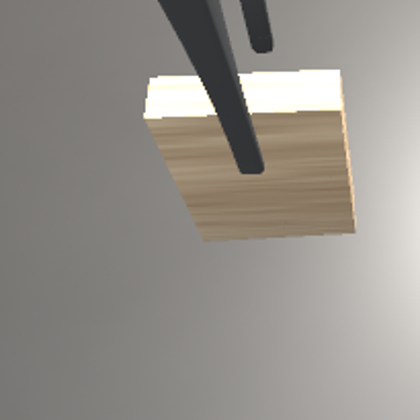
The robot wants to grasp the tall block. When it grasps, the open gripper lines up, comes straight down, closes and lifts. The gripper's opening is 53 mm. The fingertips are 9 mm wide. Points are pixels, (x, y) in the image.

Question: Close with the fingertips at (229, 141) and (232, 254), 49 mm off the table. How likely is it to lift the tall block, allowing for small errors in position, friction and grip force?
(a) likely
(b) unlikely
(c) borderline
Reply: c
